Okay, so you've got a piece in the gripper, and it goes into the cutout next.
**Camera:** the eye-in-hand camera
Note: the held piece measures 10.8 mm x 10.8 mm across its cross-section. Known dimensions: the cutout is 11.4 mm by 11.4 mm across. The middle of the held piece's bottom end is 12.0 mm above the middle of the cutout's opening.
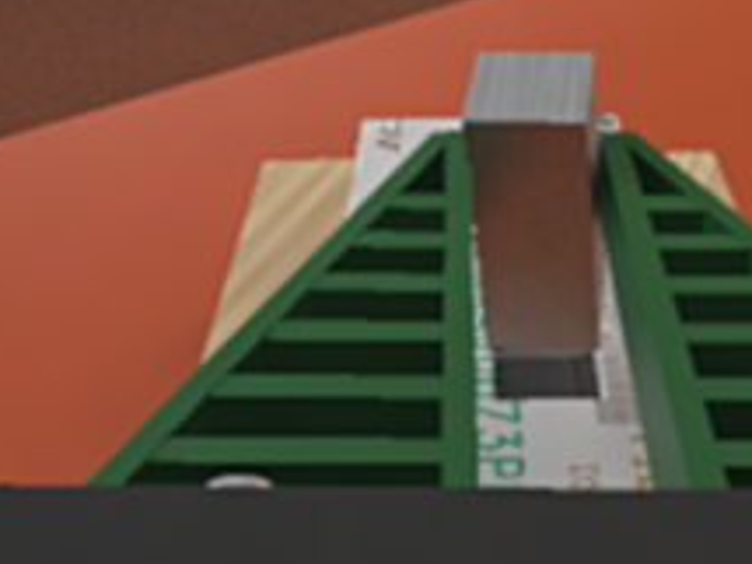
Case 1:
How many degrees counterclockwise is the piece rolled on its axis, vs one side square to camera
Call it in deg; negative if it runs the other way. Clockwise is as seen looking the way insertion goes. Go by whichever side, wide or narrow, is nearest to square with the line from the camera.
-8
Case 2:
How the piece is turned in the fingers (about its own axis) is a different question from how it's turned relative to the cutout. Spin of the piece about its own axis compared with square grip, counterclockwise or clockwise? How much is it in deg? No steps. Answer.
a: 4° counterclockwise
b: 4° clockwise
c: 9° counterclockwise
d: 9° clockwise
d
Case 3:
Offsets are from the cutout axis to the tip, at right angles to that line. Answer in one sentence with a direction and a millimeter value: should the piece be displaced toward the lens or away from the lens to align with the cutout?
It should be displaced 8.3 mm away from the lens.
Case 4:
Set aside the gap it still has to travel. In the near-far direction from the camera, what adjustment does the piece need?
Move it farther from the camera.
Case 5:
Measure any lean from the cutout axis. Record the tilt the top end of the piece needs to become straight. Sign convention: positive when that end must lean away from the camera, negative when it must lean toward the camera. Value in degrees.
11°
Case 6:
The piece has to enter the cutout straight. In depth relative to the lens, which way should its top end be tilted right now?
Away from the lens
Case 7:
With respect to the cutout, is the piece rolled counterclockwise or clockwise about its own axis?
Clockwise
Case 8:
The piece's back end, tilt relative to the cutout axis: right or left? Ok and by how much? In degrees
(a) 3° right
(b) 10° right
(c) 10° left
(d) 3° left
d
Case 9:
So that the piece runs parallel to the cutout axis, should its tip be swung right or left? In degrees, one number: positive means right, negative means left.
-3
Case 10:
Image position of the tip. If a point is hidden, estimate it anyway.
(547, 307)
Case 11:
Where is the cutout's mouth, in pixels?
(546, 365)
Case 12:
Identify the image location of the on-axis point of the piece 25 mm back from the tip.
(530, 94)
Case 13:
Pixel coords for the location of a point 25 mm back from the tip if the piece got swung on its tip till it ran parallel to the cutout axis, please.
(546, 69)
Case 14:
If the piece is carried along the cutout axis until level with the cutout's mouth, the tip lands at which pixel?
(547, 414)
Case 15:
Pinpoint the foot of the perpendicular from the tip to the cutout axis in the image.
(546, 263)
